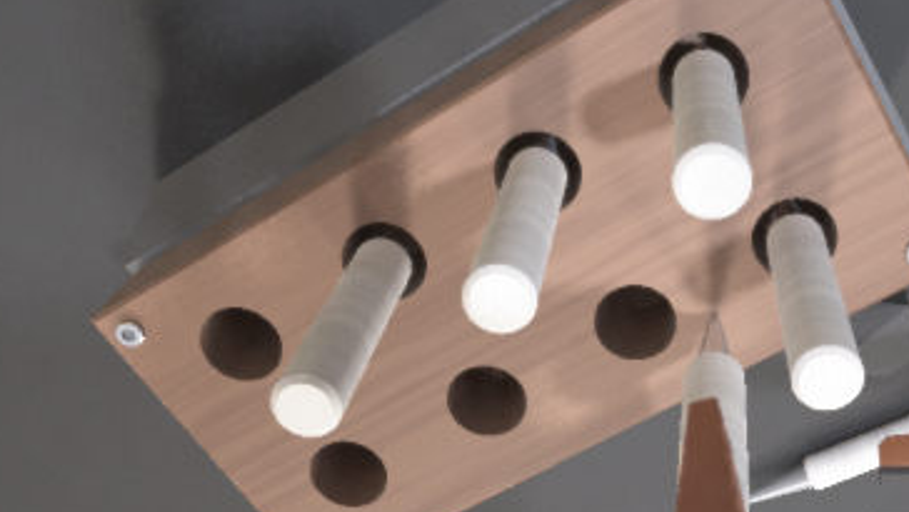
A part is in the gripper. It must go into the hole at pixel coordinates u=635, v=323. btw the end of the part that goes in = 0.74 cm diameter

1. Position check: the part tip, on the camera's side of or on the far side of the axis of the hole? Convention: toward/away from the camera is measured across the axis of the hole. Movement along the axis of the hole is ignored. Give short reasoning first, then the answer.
Leading end at (714, 315), hole at (635, 323)
Gap along the axis ≈ 0.2 mm
Pushed straight in, it lands at (714, 315)
Its miss has a component of 7.8 px towards the camera
Scale that way ≈ 5.1 px/mm
Offset = 7.8 / 5.1 = 1.5 mm
So: camera's side

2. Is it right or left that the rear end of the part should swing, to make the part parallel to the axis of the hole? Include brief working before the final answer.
Leading end at (714, 315)
20 mm back along its center line: (714, 368)
If it were straight, that would be at (718, 367)
The difference has a component of 4.0 px left
At about 6.14 px/mm, that's 4.0 / 6.14 = 0.7 mm
Its rear end leans asin(0.7 / 20) = 2° that way, so its leading end points right
So: right

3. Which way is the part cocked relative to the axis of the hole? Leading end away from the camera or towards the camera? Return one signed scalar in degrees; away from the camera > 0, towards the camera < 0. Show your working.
Leading end at (714, 315)
20 mm back along its center line: (714, 368)
If it were straight, that would be at (718, 367)
The difference has a component of 1.0 px away from the camera
At about 5.45 px/mm, that's 1.0 / 5.45 = 0.2 mm
Its rear end leans asin(0.2 / 20) = 1° that way, so its leading end points towards the camera
So: -1

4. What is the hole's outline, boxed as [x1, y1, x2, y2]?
[593, 285, 676, 359]

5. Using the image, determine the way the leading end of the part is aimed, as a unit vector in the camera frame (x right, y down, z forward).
[0.04, -0.48, 0.88]
